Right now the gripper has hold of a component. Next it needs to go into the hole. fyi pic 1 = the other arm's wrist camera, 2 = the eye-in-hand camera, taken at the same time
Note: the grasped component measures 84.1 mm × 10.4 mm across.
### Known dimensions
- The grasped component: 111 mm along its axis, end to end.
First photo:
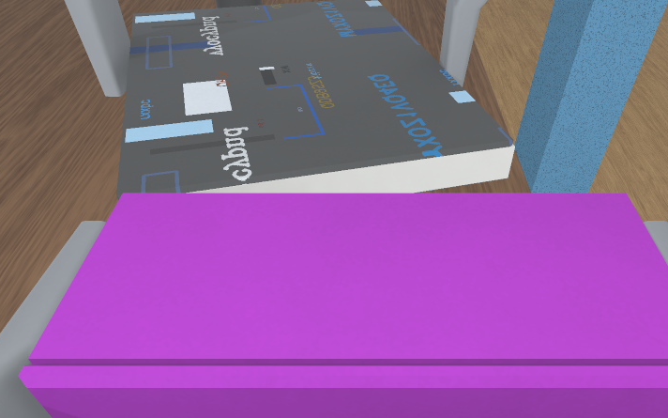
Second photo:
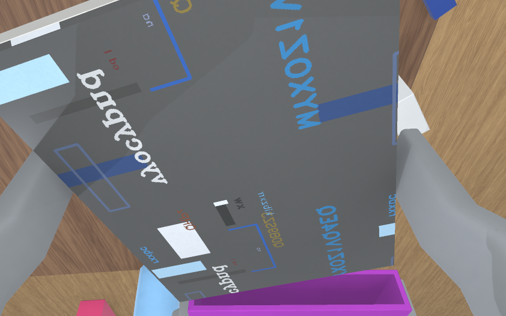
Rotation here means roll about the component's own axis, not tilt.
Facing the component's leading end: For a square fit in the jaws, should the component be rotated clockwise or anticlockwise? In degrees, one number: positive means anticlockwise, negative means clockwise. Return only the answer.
-0.2
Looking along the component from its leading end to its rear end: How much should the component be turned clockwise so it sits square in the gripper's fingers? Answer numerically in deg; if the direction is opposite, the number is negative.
0.2
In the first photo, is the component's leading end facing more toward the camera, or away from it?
Toward
